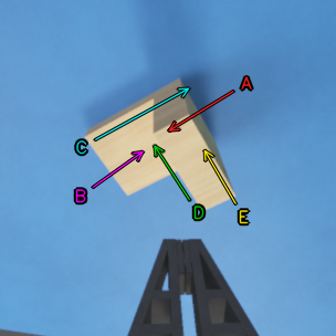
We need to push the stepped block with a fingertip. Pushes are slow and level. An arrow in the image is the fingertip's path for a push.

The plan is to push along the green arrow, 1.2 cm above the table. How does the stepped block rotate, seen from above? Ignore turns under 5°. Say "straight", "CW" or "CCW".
CW
